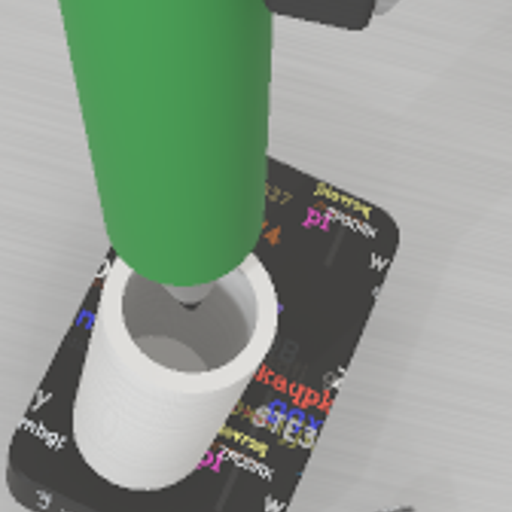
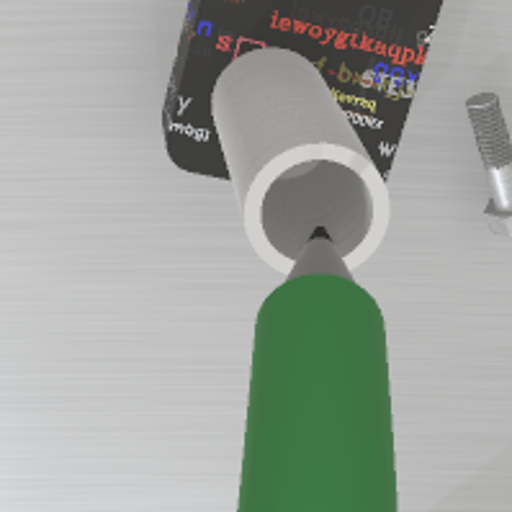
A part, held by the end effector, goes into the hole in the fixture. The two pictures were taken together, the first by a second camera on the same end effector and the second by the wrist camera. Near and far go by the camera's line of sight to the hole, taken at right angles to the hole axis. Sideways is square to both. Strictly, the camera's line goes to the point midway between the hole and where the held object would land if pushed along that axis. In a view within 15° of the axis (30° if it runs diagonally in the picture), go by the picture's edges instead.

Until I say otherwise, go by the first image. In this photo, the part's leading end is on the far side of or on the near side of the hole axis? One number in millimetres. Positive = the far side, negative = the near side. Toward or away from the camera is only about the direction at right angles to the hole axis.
-1.3

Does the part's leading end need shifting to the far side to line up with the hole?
yes

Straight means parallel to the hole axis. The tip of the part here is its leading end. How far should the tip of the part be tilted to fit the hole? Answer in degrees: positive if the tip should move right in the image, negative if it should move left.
-8°

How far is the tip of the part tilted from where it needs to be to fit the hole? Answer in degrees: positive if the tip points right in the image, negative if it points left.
+8°

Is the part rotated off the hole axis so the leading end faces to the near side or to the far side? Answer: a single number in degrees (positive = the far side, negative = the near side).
+4
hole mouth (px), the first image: [190, 307]
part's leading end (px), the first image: [191, 304]
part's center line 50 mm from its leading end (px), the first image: [179, 151]
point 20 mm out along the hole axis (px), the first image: [211, 255]
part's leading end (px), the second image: [320, 230]
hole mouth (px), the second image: [317, 212]
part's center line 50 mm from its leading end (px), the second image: [319, 394]
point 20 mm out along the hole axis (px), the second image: [338, 261]
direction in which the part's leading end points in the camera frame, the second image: [0.15, -0.63, 0.76]
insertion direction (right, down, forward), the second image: [0.00, -0.60, 0.80]
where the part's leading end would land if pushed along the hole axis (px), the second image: [315, 219]
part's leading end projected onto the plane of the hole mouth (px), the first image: [186, 315]

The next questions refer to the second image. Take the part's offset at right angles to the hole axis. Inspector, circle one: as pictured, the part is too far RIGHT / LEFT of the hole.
Left

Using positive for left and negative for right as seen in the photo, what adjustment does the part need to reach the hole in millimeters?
-0.8 mm
